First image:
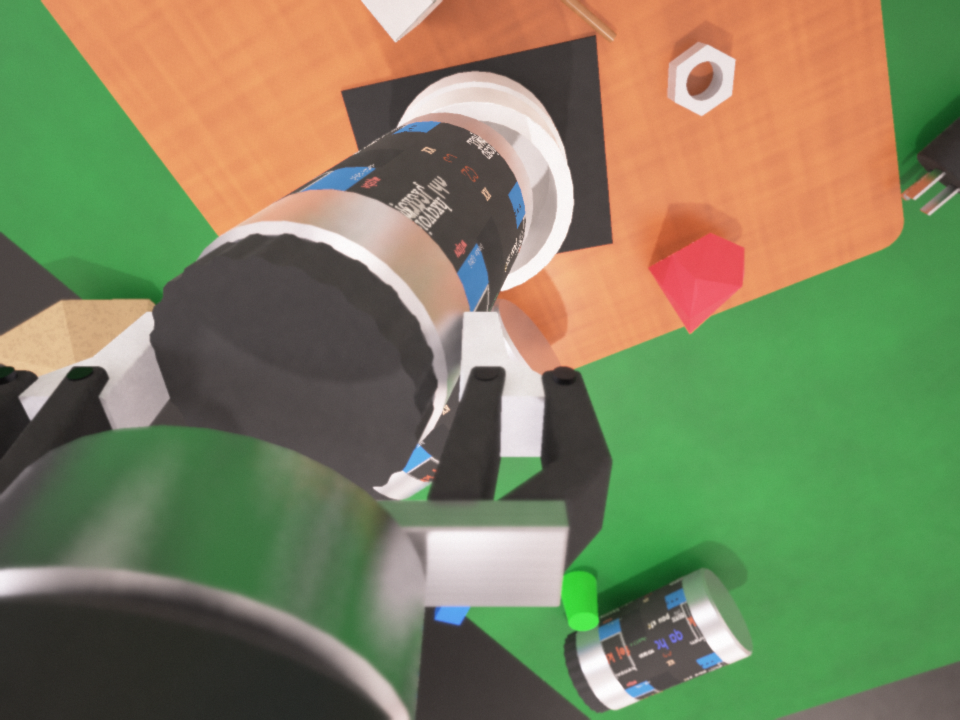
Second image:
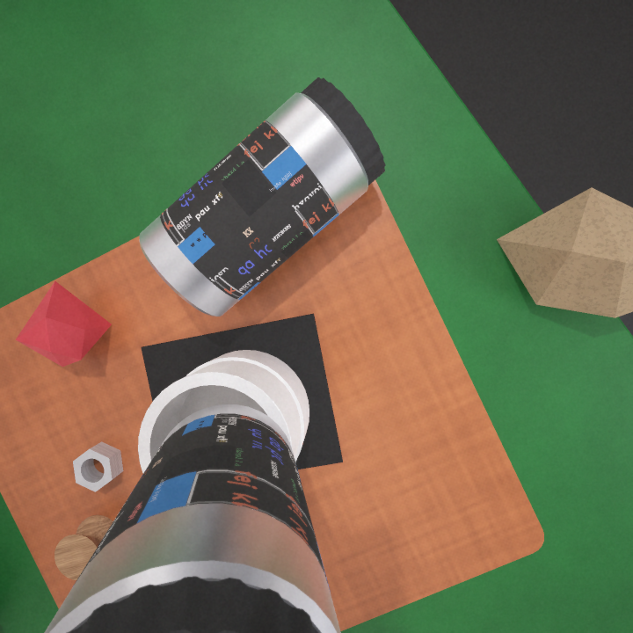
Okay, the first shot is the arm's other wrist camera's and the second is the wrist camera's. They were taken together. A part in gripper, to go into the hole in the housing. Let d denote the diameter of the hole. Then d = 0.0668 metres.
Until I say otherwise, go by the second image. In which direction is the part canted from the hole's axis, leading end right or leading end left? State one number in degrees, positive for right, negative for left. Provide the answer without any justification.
-14
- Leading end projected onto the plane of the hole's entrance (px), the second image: [232, 462]
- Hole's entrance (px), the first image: [475, 206]
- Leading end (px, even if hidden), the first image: [451, 200]

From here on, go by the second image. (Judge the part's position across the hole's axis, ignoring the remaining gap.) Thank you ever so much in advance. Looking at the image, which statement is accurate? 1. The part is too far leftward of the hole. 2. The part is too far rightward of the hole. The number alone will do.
2

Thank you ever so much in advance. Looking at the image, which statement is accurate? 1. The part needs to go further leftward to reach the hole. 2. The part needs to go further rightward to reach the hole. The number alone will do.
1
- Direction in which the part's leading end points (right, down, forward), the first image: [0.24, -0.53, 0.81]
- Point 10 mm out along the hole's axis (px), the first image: [475, 215]

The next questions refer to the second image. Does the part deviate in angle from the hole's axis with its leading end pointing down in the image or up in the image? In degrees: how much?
0°

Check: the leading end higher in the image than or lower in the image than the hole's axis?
Lower

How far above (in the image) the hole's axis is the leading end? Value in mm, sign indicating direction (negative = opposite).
-6
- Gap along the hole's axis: 10 mm
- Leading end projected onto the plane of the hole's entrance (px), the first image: [451, 193]
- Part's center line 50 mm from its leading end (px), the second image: [217, 530]
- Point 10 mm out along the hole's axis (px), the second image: [206, 458]
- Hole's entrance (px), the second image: [213, 450]
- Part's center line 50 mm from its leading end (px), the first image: [407, 249]
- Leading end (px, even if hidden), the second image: [226, 470]

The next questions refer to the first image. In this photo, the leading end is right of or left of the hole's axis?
Left

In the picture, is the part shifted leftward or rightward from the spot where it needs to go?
It's shifted leftward.

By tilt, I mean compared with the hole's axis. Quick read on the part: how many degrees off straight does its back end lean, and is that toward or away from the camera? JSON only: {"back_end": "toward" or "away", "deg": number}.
{"back_end": "away", "deg": 2}
